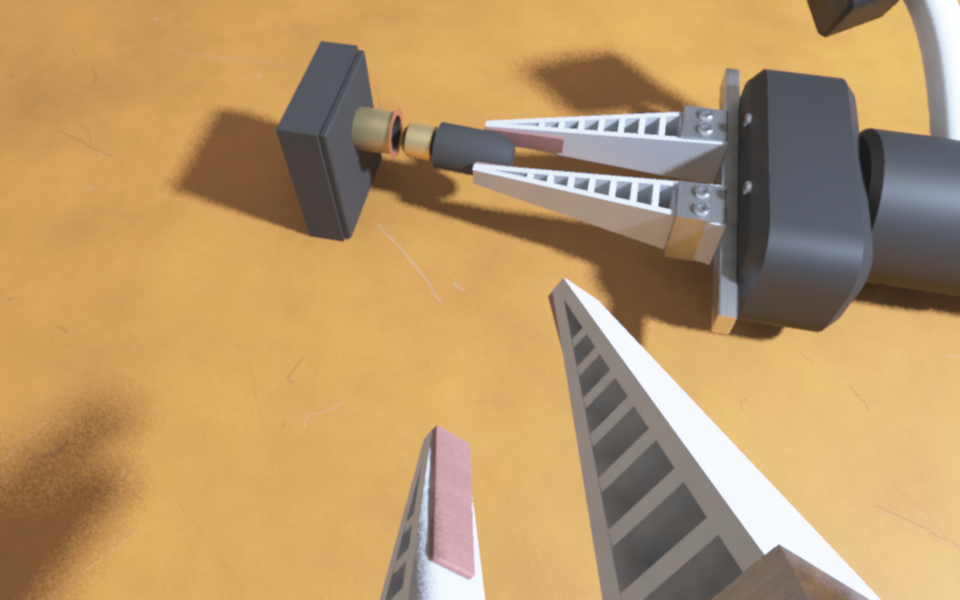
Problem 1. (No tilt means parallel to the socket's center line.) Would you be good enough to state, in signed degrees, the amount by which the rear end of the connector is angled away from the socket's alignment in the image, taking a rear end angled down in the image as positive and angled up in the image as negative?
+3°

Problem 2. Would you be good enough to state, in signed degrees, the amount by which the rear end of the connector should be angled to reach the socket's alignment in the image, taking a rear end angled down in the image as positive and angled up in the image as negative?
-3°

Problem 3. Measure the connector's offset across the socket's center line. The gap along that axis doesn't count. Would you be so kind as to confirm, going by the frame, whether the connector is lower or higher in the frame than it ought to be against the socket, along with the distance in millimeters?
Lower, 1 mm

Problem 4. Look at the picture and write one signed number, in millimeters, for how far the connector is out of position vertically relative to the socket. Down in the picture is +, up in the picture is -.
+1 mm

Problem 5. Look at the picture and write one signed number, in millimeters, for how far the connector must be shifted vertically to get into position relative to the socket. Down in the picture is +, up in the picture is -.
-1 mm

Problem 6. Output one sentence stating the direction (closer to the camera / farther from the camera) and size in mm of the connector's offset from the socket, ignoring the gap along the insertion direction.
The connector is 7 mm farther from the camera.

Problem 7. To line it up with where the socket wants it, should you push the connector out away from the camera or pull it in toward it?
Pull in

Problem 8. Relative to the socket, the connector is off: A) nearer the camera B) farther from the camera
B
